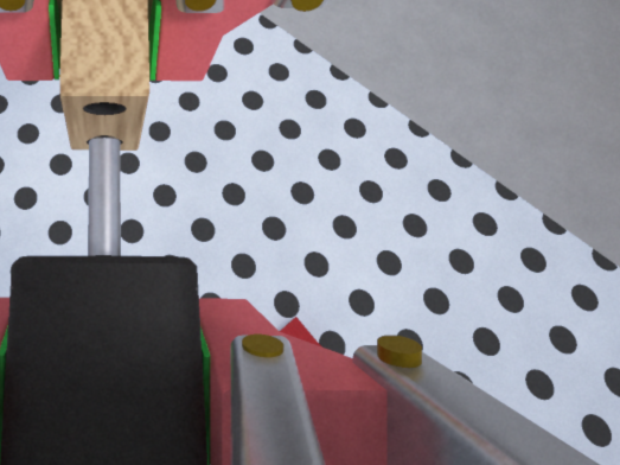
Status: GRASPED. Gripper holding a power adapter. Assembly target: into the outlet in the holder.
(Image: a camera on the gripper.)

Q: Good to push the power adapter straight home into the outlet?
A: Yes. It's lined up and straight, so guide it straight in.
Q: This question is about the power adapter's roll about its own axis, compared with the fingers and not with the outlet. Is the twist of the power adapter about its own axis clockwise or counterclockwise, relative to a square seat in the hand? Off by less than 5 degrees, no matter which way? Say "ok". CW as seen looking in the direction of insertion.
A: ok
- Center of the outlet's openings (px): [104, 127]
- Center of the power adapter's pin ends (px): [104, 154]
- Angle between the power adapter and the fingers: 67 degrees
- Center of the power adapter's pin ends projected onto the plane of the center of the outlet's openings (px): [104, 127]
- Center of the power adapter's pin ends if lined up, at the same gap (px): [104, 154]
